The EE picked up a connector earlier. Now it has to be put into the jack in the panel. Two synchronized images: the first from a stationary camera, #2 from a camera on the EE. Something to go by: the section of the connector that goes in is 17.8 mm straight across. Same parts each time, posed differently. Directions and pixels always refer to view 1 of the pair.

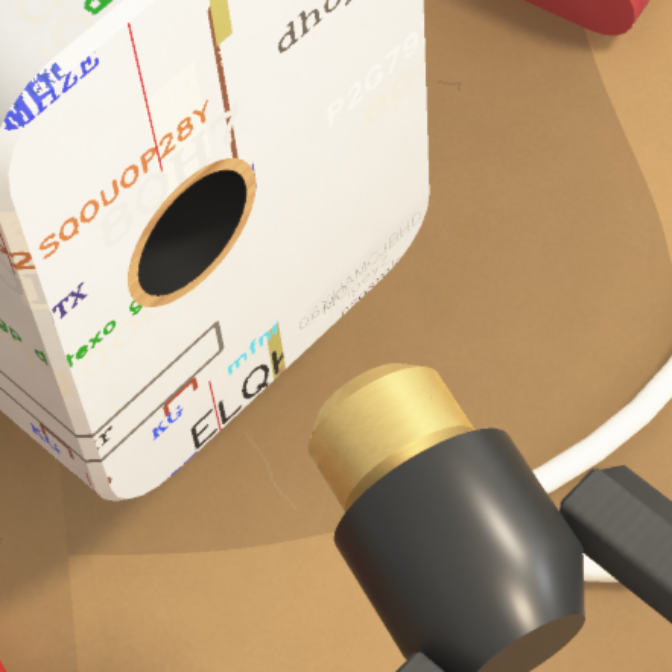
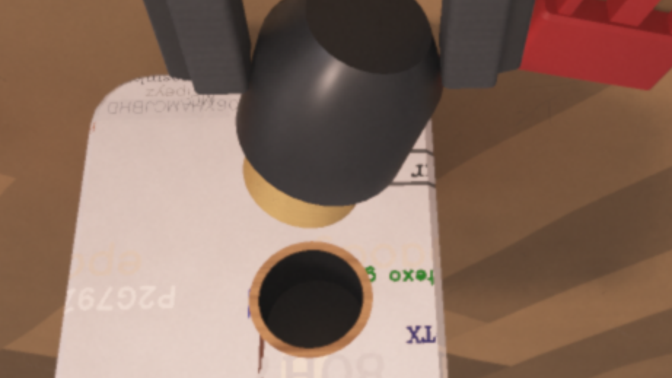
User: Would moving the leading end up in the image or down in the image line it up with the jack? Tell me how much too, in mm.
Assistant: Up, 2.6 mm
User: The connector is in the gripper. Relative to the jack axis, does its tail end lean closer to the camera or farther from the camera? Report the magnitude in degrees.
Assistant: Closer, 3°
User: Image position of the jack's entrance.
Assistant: (192,233)
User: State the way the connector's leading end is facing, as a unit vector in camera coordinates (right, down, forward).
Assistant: [-0.51, -0.79, 0.34]

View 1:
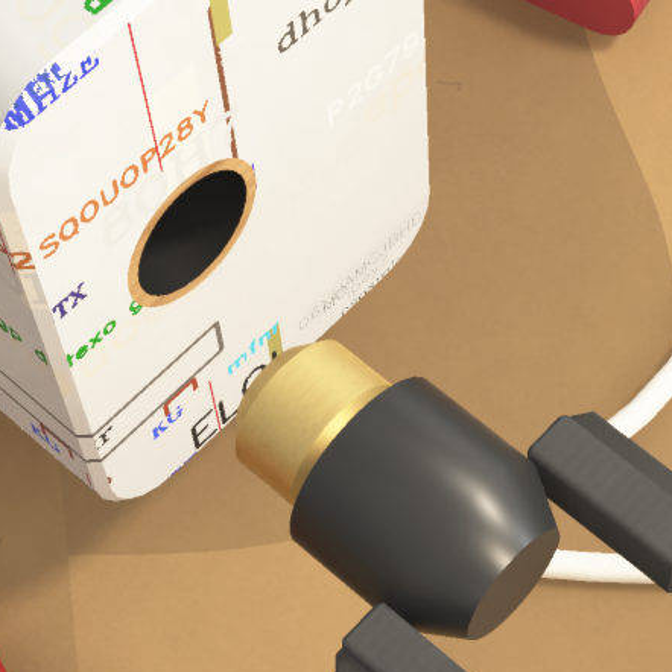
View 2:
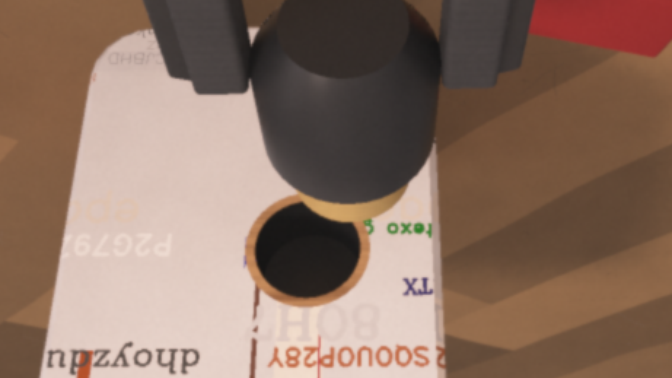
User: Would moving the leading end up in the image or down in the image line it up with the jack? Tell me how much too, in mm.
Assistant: Up, 8.3 mm
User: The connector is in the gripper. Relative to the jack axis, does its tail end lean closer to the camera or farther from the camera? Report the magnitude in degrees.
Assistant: 0°
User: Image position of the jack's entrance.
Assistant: (192,233)
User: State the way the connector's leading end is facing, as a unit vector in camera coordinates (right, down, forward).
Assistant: [-0.74, -0.59, 0.31]

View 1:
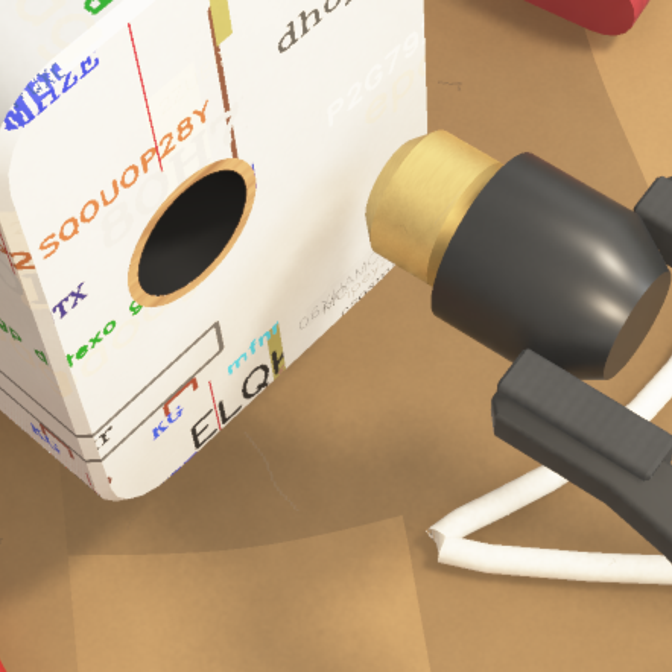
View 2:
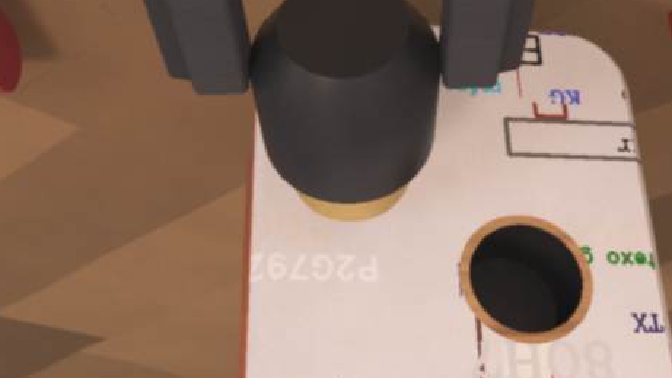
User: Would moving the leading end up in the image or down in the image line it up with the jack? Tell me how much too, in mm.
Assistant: Down, 20.0 mm
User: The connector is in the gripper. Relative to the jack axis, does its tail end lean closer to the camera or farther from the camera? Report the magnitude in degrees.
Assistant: Farther, 4°
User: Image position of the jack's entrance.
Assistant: (192,233)
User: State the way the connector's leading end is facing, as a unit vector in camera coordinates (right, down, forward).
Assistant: [-0.82, -0.51, 0.25]

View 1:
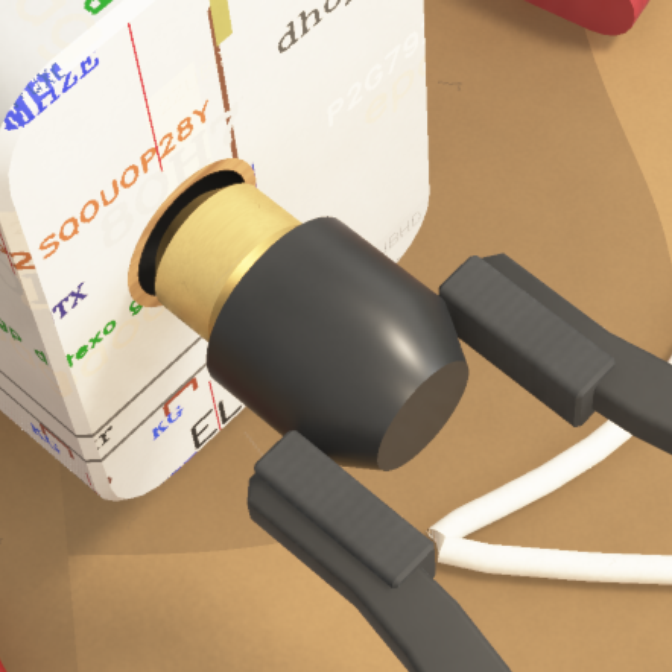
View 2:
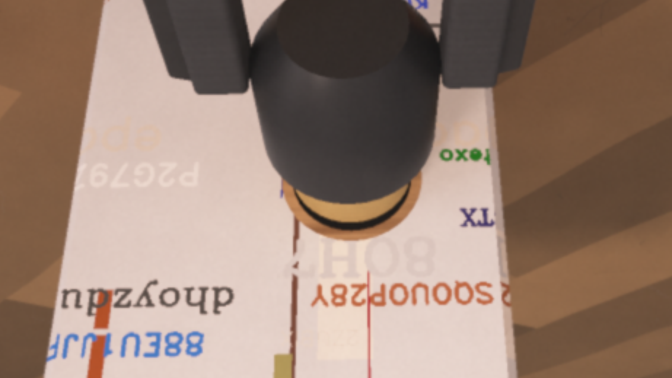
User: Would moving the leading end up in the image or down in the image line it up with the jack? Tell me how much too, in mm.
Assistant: 0.0 mm
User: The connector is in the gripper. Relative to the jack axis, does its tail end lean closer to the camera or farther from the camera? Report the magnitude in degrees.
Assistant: 0°
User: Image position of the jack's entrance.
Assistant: (192,233)
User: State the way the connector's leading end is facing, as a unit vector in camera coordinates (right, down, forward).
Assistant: [-0.74, -0.59, 0.31]
